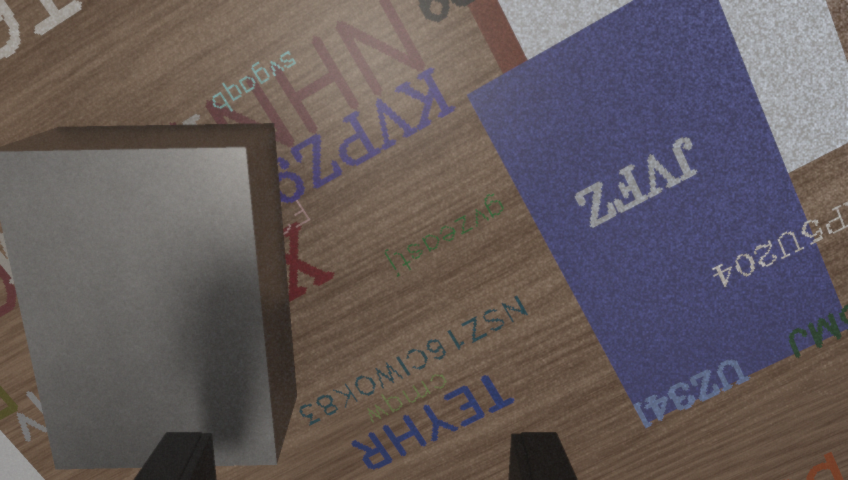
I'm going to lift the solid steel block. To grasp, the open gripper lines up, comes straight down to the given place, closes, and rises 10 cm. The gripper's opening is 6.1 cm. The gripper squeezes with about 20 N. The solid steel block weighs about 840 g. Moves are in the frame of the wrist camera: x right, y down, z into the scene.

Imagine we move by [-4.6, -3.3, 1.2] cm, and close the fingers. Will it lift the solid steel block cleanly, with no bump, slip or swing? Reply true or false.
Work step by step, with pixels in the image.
Open fingertips: [29, 309] and [300, 310]
Their height above the table: 1.9 cm
Way in: clear.
The fingers overlap it by 1.1 cm from their tips.
Width at the pads: 5.0 cm
Once gripped, the pads press on it head-on.
Weight: about 840 g
Center of mass: [166, 293], 0.2 cm horizontally from the middle of where it's gripped
The pads can hold that.
Answer: true
